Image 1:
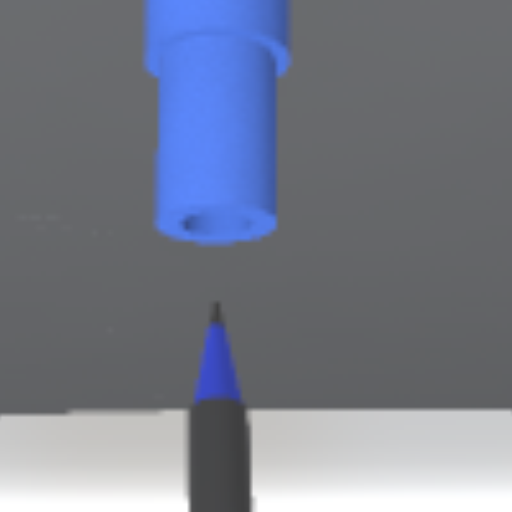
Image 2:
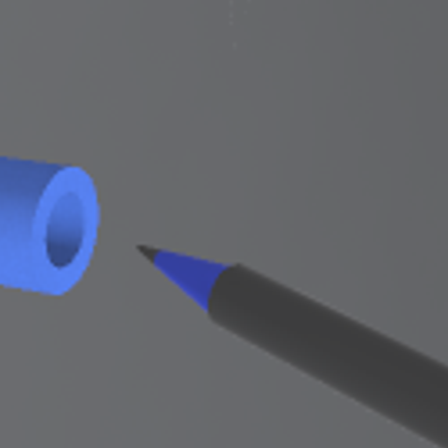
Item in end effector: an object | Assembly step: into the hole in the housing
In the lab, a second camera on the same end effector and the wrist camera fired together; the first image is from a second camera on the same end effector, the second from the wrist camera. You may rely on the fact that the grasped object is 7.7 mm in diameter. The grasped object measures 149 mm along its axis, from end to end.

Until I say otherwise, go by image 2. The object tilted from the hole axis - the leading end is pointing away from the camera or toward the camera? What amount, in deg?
Away, 20°

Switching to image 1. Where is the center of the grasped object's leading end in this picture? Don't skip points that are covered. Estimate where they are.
x=216, y=303

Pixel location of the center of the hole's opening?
x=216, y=224

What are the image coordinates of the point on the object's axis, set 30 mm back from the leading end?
x=220, y=497

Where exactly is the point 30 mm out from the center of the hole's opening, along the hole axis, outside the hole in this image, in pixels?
x=217, y=439

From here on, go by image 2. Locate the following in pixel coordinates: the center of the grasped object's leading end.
x=139, y=247

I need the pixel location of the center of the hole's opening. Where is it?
x=65, y=230

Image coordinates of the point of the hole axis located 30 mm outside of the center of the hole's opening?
x=274, y=263

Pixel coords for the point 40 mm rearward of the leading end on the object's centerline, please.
x=369, y=367

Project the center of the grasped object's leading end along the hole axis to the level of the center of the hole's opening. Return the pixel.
x=61, y=234

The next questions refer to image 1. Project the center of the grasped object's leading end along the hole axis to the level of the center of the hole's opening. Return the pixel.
x=216, y=221

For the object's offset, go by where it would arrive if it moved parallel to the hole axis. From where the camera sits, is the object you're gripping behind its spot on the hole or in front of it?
In front
